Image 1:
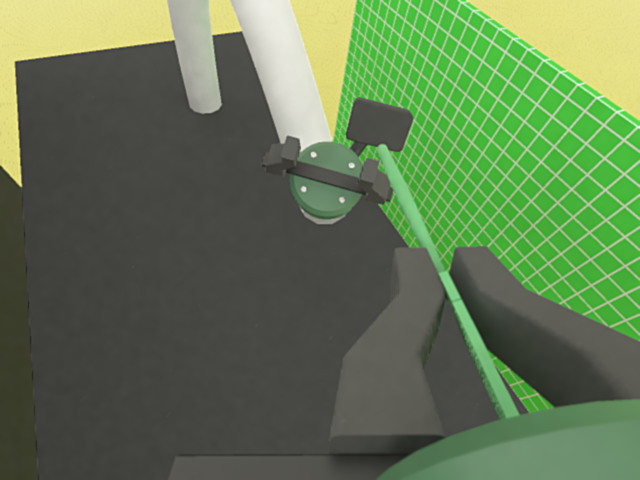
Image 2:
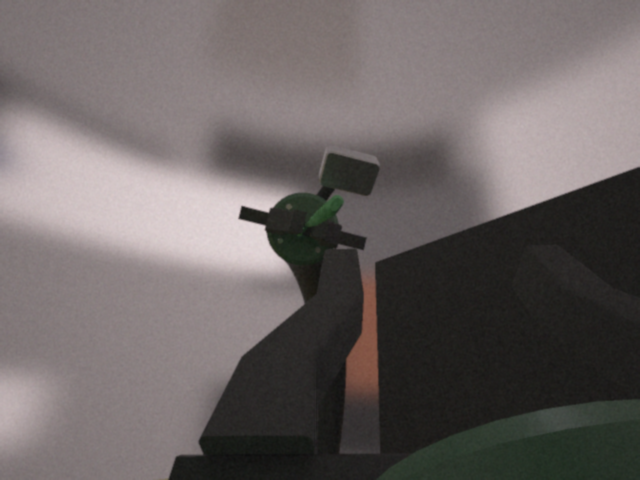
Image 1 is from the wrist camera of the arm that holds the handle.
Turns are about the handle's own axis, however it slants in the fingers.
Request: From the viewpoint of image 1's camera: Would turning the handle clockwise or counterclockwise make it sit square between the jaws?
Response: clockwise

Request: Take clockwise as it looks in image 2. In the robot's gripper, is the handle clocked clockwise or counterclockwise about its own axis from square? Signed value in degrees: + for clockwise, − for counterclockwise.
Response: 23

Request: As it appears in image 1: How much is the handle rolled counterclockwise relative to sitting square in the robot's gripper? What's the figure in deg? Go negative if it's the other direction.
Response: 23
